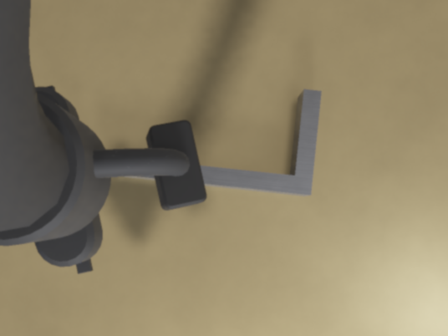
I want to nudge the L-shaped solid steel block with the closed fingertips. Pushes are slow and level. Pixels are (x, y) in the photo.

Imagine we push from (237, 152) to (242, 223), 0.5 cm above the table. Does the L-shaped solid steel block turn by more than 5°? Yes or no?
No
